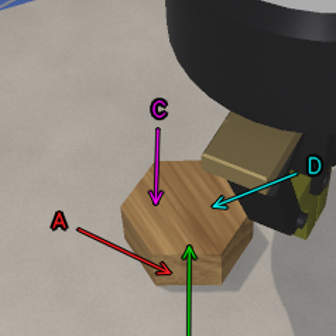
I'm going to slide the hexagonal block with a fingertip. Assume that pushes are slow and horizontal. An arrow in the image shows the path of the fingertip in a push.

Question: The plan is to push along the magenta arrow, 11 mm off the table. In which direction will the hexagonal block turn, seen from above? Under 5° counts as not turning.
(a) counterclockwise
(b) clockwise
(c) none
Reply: a
